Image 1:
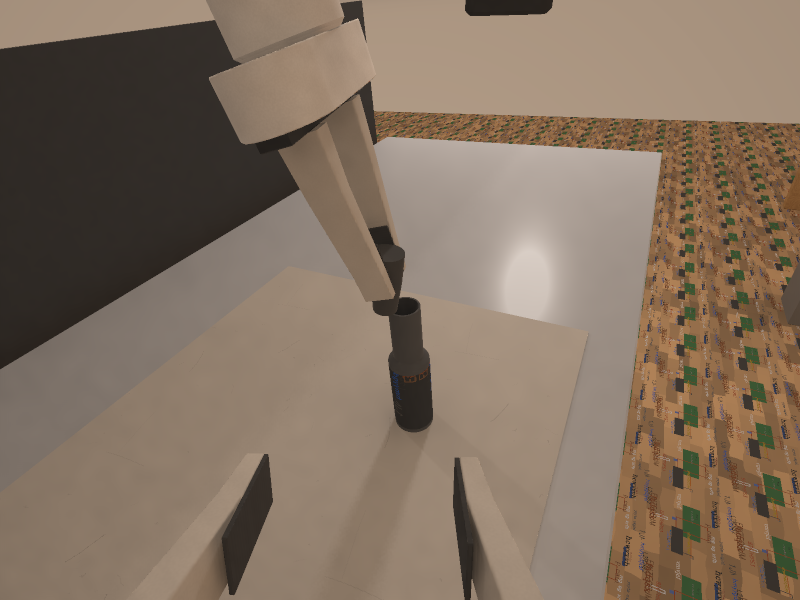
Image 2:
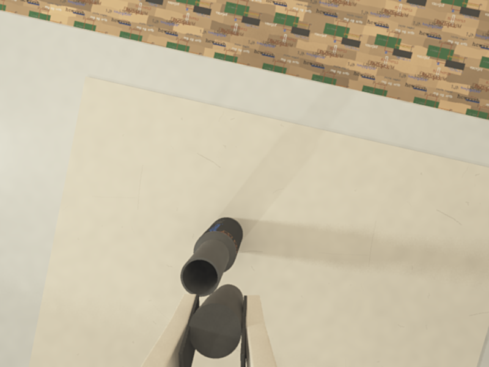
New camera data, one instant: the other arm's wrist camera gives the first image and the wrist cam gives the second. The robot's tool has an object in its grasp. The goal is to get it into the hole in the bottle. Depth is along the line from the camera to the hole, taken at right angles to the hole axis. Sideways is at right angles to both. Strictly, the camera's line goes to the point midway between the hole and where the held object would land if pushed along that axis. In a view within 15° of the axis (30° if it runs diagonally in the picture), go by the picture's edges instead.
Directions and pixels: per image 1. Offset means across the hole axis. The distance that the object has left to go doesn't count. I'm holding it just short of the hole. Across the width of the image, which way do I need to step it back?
To the right.
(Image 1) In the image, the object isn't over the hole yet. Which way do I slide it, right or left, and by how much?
Right, 14 mm
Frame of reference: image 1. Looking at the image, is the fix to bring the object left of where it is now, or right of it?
The fix is to bring it right.
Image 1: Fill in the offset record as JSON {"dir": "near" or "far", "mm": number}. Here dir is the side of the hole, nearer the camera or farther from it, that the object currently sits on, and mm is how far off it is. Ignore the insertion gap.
{"dir": "near", "mm": 15}
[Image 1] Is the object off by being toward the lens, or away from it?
Toward the lens, 15 mm.
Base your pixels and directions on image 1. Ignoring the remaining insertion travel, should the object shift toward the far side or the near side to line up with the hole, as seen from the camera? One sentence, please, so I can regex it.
It should shift toward the far side.
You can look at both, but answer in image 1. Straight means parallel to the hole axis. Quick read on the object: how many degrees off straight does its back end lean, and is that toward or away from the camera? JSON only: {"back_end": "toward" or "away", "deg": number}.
{"back_end": "toward", "deg": 2}
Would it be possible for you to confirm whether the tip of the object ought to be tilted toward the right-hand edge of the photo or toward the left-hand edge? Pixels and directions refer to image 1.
It ought to be tilted toward the right-hand edge.
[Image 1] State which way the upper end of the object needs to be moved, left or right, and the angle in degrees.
Left, 8 degrees
